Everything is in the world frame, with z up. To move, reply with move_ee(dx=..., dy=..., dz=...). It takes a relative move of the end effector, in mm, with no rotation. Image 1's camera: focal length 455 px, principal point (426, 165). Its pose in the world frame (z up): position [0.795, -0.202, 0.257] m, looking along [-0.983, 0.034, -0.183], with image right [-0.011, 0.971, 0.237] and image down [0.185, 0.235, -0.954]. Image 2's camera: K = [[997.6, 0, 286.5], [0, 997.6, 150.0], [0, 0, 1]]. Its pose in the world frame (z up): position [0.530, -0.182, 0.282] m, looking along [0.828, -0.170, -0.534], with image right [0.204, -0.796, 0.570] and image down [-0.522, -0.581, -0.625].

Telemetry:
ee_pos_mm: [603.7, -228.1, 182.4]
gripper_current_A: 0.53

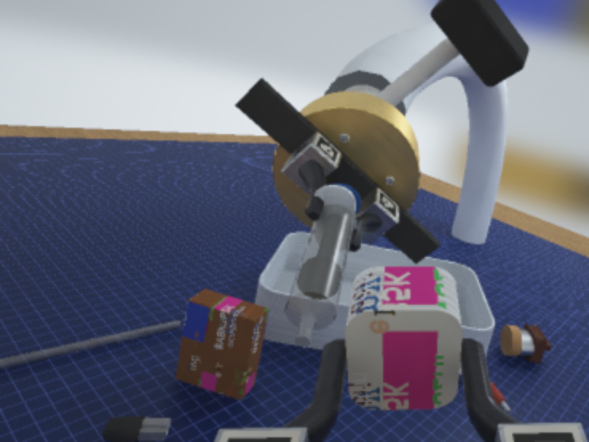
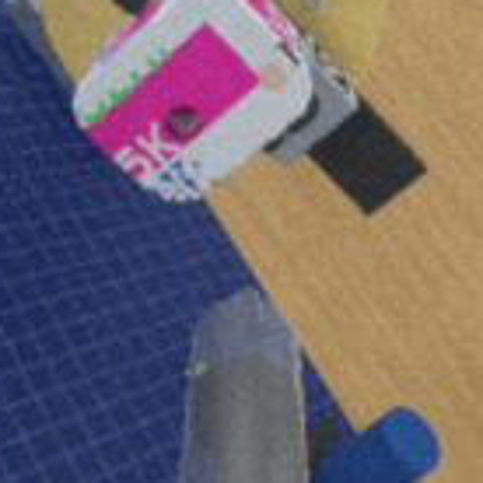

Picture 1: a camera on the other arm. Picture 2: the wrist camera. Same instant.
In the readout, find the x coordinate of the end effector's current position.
603.7

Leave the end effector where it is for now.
move_ee(dx=0.0, dy=0.0, dz=0.0)

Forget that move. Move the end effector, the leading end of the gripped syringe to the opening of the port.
move_ee(dx=7.5, dy=27.5, dz=17.3)
